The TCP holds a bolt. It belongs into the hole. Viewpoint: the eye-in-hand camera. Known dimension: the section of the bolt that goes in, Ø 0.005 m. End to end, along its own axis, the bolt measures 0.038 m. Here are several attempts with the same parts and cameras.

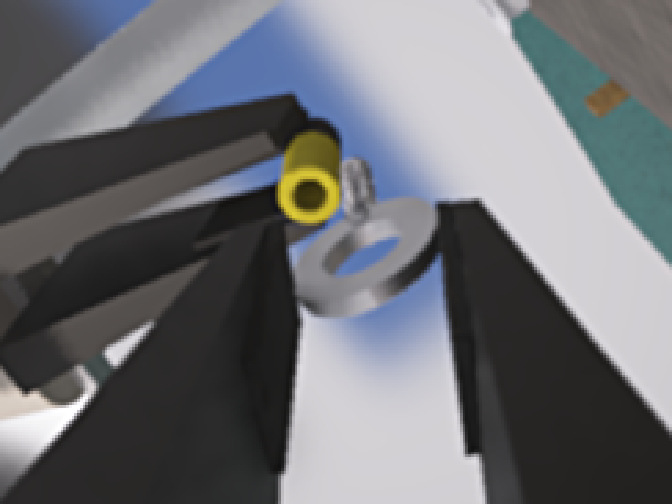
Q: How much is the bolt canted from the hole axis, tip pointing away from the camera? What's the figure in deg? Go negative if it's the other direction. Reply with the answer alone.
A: 0

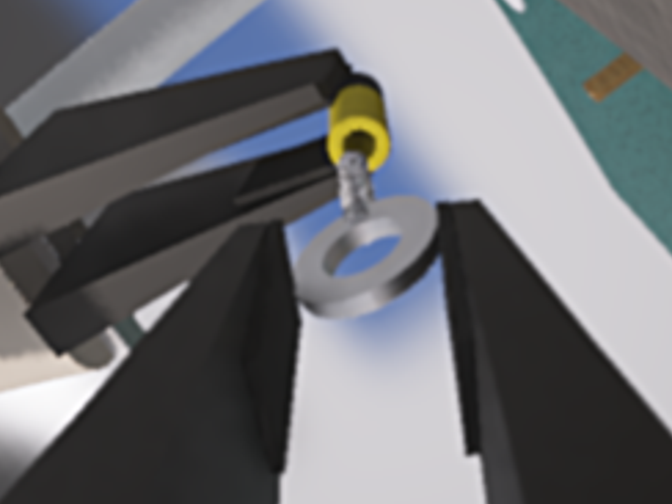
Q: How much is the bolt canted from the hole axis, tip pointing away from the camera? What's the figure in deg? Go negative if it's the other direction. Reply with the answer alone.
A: -1

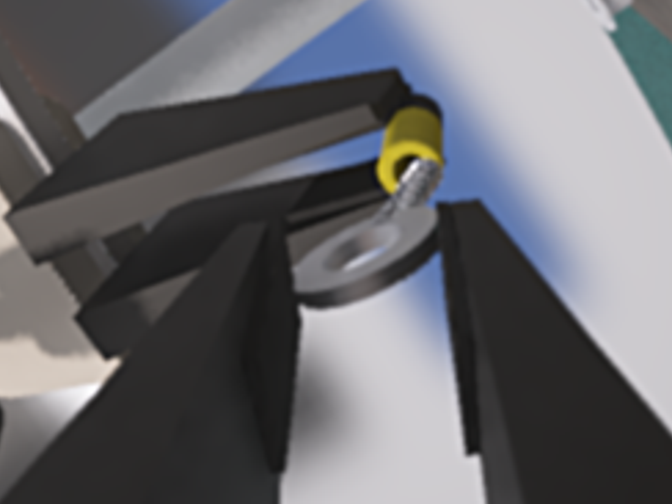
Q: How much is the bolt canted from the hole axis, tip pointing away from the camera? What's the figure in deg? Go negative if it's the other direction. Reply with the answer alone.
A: -1

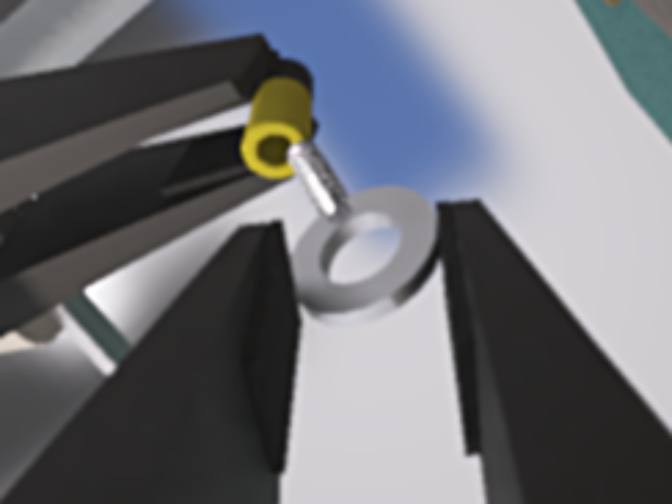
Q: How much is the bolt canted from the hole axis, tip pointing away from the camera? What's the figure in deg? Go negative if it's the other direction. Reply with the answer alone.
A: +4

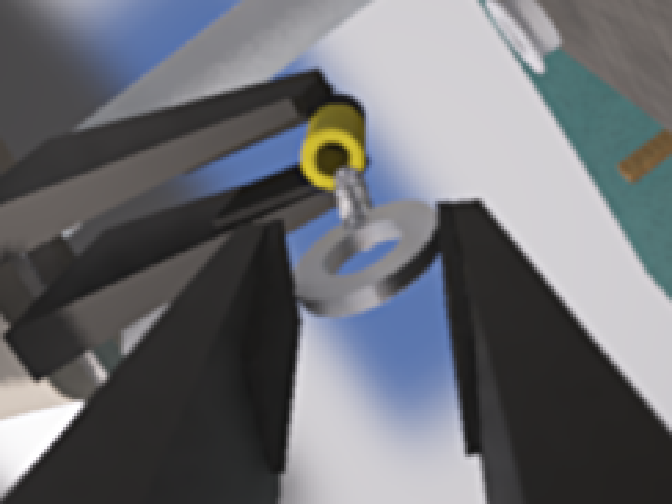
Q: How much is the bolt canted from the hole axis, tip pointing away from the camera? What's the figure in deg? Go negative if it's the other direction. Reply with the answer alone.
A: 0

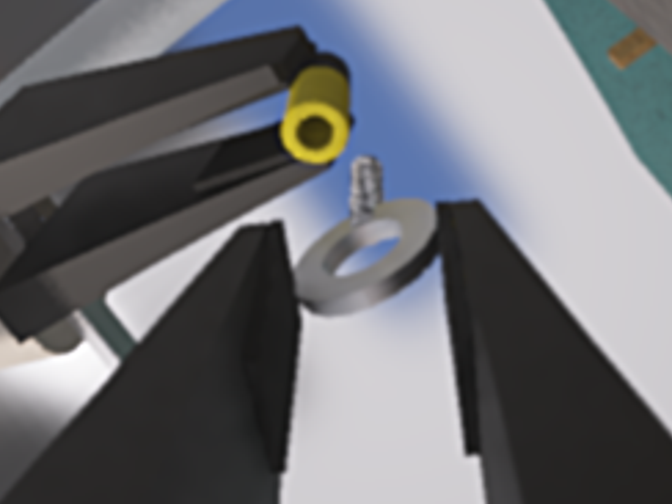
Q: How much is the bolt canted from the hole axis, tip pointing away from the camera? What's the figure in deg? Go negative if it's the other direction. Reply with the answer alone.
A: +3

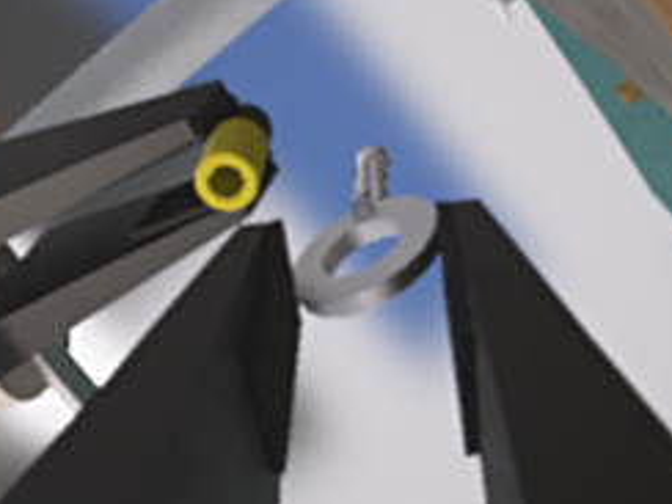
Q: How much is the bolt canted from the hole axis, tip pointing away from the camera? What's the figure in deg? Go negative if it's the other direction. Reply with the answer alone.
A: -4
